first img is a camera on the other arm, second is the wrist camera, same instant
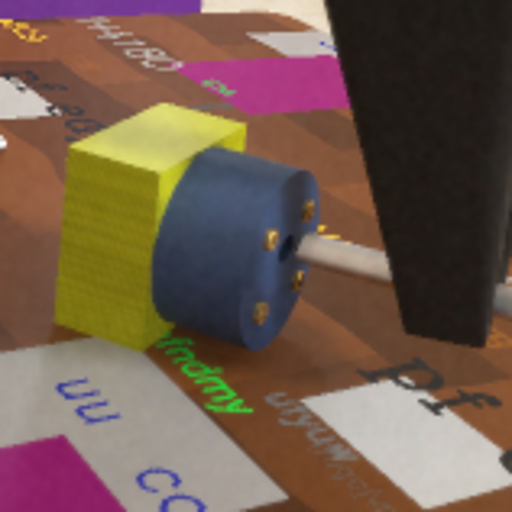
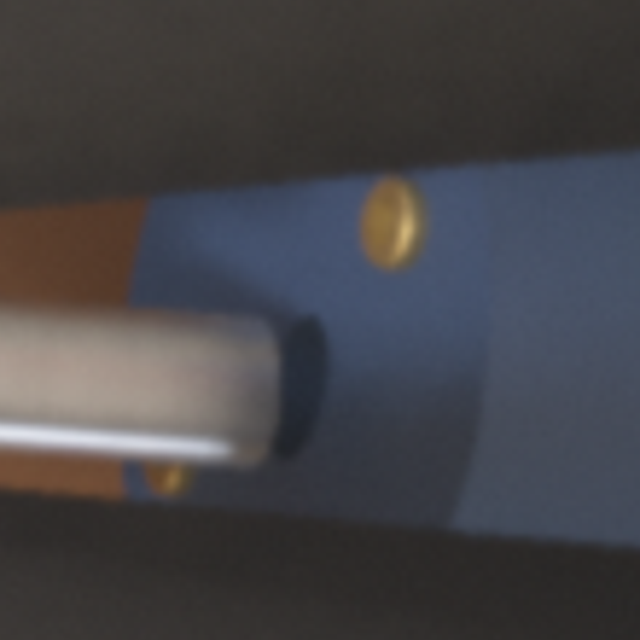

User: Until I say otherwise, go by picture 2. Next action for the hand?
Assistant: Twist the held oval piece 20 degrees clockwise, as seen from its tail end. Move the held oval piece 0.6 mm toward the top of the picture and 1.5 mm away from the viewer. Then push it straight in.
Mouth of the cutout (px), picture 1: (285, 248)
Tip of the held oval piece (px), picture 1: (300, 246)
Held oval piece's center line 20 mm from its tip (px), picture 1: (382, 268)
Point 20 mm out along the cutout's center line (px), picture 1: (365, 272)
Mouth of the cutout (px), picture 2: (297, 387)
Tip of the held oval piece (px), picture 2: (261, 393)
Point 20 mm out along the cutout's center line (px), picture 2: (17, 354)
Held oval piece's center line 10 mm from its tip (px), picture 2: (121, 382)
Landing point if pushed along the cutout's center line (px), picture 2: (309, 399)
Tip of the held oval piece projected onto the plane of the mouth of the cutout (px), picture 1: (287, 242)
